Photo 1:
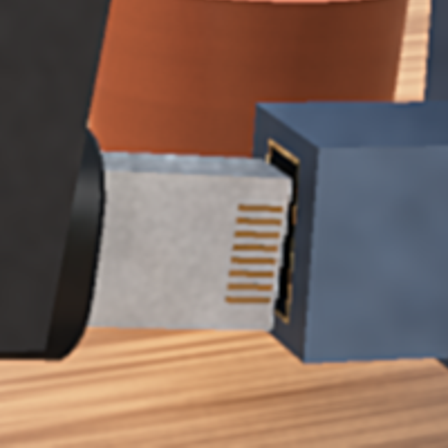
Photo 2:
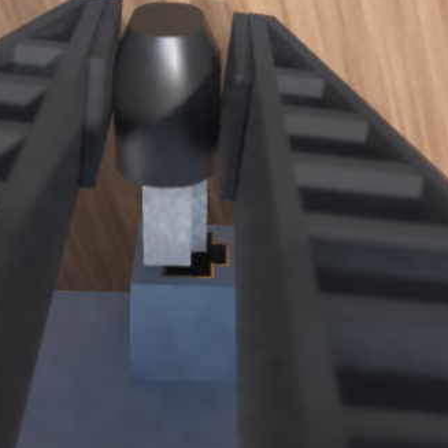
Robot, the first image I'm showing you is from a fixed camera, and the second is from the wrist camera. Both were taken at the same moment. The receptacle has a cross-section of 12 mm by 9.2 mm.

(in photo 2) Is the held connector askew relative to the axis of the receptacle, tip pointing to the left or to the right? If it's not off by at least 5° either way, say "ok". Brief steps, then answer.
Tip at (169, 241)
30 mm back along its center line: (167, 60)
If it were straight, that would be at (174, 54)
The difference has a component of 6.4 px to the left
At about 7.45 px/mm, that's 6.4 / 7.45 = 0.9 mm
Its rear end leans asin(0.9 / 30) = 2° that way, so its tip points to the right
Answer: ok
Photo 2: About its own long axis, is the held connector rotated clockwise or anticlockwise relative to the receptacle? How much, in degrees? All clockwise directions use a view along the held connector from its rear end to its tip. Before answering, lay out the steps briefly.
Across its tip, its midline runs from (139, 241) to (198, 242)
Matched to the receptacle, that would run from (139, 241) to (198, 242)
So it's rolled about 0°
Answer: 0°
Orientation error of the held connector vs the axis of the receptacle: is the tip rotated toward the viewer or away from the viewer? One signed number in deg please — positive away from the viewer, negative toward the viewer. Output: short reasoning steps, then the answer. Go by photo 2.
If it were straight, the held connector would be seen about 57° from end-on
It's seen about 53° from end-on
Its rear end leans 57 - 53 = 4° toward the viewer, so its tip points away from the viewer
Answer: 4
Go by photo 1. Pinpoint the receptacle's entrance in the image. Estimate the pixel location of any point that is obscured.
(279, 230)
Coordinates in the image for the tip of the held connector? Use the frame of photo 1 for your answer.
(268, 244)
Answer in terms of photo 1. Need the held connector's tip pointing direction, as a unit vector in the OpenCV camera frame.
[0.86, 0.09, 0.50]
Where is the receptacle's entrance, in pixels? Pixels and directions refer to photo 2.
(188, 253)
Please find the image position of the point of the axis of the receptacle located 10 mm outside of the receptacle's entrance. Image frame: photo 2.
(190, 195)
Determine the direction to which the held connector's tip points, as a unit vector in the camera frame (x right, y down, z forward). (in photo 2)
[-0.04, 0.88, 0.48]
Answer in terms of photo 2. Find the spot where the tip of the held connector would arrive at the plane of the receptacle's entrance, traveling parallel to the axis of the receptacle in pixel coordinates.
(168, 251)
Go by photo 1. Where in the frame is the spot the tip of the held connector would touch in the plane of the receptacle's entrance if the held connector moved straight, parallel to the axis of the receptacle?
(290, 243)
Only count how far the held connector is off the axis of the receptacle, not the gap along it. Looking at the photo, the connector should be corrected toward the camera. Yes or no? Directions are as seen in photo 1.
No
